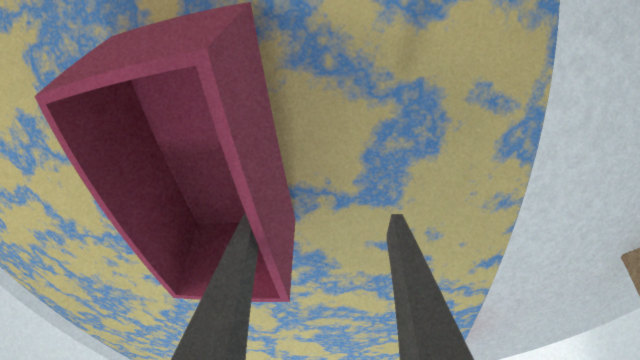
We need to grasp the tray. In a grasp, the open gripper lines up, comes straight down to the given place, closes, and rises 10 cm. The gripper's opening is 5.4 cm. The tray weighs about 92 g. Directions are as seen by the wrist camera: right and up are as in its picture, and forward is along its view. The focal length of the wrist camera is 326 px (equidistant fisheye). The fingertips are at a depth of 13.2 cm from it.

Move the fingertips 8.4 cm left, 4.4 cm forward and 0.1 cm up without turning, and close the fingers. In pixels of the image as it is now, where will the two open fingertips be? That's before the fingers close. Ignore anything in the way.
(138, 208) and (220, 211)

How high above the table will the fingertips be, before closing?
1.1 cm

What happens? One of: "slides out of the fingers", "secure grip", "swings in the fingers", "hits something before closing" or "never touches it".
secure grip
